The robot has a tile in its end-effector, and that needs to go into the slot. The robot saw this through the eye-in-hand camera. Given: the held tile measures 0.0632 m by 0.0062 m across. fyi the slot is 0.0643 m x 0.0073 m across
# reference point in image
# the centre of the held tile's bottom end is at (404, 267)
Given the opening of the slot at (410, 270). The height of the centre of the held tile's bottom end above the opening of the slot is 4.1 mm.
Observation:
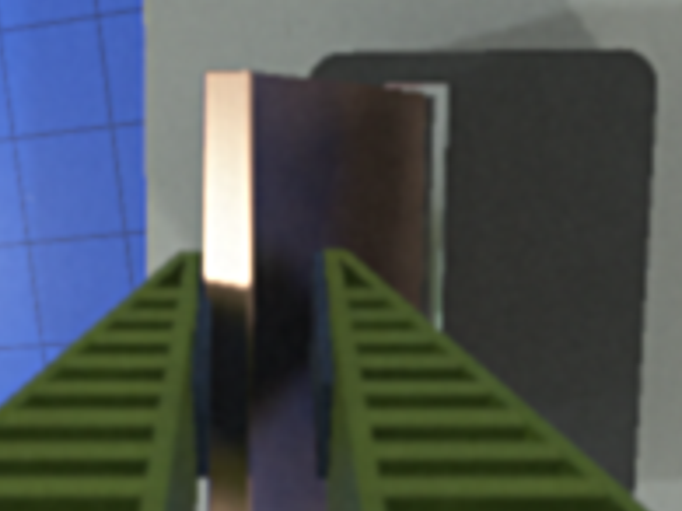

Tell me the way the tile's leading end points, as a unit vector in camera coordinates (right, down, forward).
[0.46, -0.11, 0.88]
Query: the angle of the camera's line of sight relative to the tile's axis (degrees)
21
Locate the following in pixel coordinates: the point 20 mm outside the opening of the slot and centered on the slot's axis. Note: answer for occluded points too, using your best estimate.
(400, 287)
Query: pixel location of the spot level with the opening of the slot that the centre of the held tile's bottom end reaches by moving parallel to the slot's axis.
(406, 264)
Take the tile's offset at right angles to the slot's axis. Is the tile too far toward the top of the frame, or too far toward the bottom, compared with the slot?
Too far toward the top
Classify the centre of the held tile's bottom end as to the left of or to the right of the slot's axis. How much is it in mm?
0.7 mm left
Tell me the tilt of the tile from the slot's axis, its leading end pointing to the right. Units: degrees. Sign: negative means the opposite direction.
14
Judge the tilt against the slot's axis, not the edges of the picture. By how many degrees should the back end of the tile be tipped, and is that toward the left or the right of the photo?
14°, toward the right.
